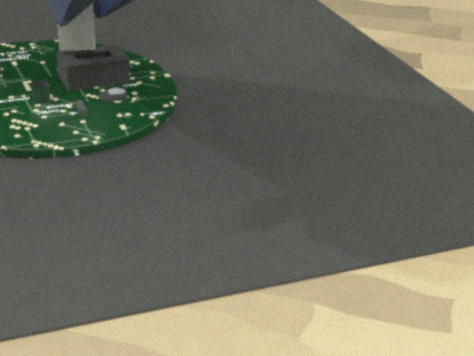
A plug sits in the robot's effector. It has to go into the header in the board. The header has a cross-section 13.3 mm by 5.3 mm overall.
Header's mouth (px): (93, 55)
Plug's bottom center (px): (77, 48)
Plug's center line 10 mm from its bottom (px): (76, 22)
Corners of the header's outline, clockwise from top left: (73, 54), (108, 50), (112, 56), (77, 59)
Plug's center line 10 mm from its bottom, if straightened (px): (76, 22)

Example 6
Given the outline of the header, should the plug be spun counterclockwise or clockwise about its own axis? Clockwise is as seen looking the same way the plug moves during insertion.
Counterclockwise

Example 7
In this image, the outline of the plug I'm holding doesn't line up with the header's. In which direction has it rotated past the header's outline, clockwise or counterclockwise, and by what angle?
Clockwise, 14°.

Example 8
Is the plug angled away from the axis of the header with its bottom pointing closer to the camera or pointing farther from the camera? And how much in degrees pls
1 deg closer

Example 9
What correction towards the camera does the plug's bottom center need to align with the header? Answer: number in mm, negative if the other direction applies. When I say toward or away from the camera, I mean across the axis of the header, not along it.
2.8

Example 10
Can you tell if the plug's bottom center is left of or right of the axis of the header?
Left

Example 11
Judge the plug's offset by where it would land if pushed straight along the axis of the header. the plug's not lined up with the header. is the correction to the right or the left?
to the right
